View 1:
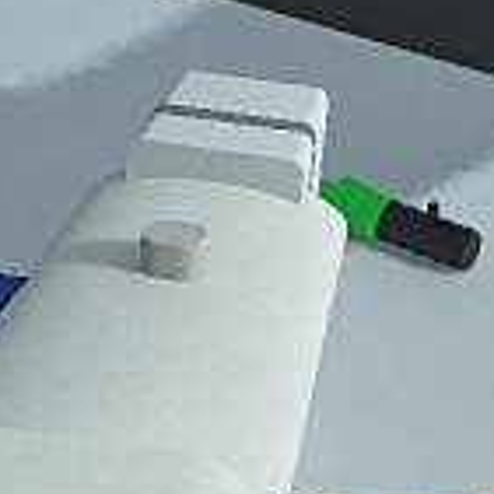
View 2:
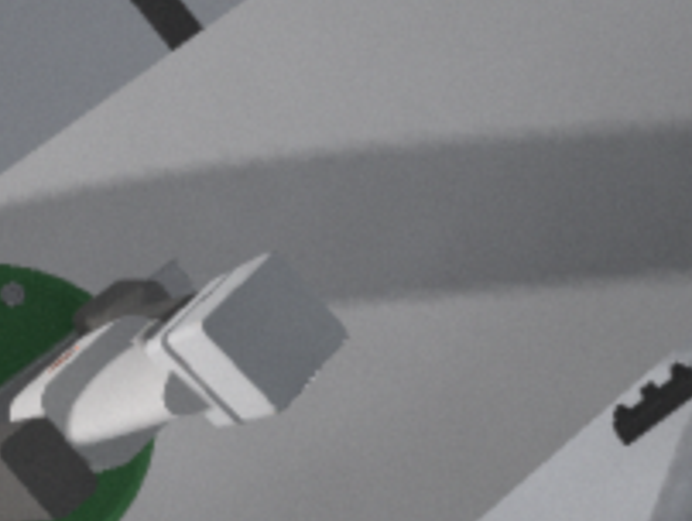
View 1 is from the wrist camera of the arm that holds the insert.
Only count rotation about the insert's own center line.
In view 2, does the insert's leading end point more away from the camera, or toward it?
Toward
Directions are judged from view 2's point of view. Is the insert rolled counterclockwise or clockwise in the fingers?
Counterclockwise
